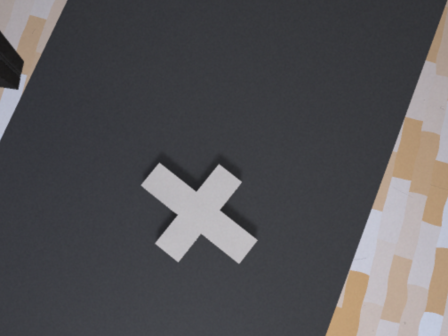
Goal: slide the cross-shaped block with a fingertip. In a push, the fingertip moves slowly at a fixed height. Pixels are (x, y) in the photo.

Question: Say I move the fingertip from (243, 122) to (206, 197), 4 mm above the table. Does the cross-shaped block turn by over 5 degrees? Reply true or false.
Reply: false

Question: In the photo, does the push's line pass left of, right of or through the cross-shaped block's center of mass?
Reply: Through it

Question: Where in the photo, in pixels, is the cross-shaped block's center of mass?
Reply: (198, 213)
